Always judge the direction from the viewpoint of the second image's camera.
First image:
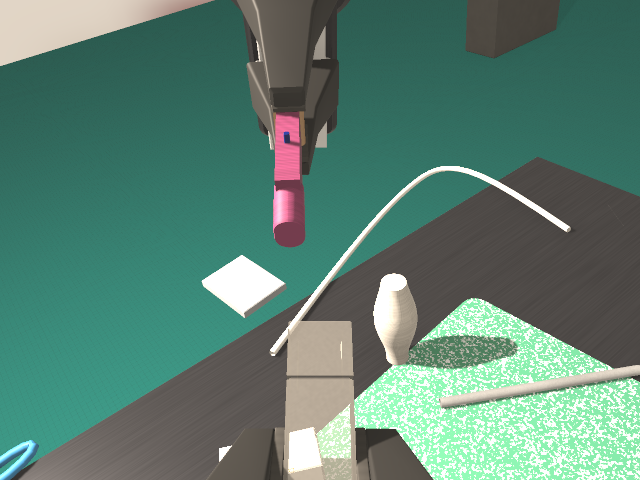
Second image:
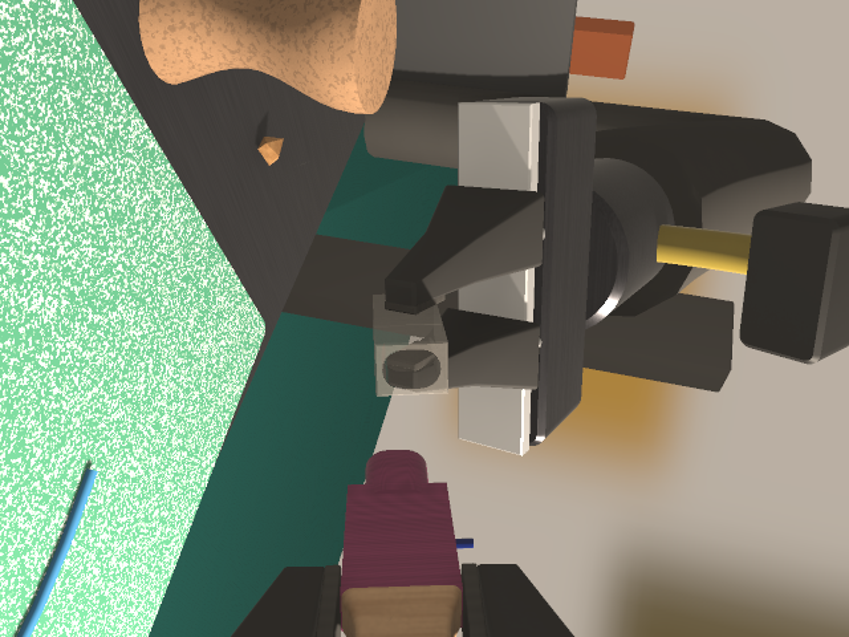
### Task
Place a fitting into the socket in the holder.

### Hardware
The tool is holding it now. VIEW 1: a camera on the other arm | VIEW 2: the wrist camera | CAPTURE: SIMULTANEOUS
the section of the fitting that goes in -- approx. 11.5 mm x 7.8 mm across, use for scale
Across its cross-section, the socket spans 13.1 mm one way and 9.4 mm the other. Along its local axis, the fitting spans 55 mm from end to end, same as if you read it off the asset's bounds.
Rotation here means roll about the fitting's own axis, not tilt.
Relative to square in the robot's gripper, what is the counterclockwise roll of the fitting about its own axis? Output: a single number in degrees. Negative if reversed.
0

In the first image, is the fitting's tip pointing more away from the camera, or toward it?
toward

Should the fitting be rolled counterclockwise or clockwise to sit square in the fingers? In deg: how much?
0 degrees
